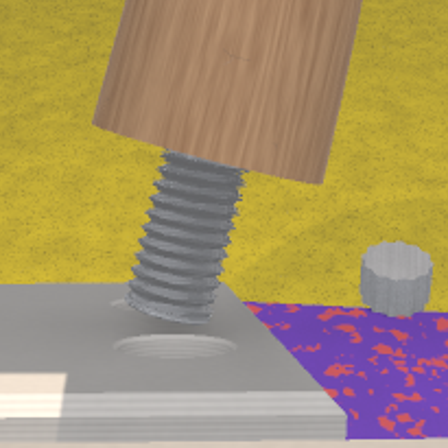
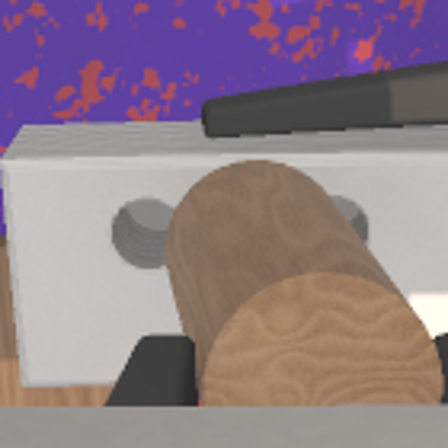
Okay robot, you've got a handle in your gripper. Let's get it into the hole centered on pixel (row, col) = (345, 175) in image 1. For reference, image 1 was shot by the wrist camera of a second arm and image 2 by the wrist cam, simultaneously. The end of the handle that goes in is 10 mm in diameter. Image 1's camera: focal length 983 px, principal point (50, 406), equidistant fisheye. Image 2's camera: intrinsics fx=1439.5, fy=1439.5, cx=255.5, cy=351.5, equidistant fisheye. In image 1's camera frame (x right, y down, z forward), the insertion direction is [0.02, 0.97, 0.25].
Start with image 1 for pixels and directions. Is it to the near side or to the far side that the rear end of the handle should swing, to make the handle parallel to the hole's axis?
far side

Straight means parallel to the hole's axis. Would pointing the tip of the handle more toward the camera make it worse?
No

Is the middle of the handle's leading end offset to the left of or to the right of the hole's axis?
left

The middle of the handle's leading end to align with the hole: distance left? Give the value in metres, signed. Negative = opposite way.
-0.0009

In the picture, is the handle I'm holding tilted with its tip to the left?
Yes

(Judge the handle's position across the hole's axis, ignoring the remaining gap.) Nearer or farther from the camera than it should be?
farther

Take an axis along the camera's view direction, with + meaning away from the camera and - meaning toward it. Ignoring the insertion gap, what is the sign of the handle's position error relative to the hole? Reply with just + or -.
+
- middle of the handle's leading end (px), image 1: (166, 310)
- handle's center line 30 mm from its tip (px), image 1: (235, 40)
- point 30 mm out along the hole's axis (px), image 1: (172, 33)
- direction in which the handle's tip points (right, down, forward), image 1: [-0.22, 0.91, 0.34]
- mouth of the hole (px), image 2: (331, 233)
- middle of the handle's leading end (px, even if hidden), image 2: (250, 237)
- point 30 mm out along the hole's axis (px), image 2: (334, 311)
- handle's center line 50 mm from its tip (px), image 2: (271, 282)
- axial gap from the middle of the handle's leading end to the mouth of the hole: 0.0015 m
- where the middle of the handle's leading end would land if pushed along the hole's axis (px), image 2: (250, 234)
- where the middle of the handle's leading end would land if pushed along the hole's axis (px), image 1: (166, 324)
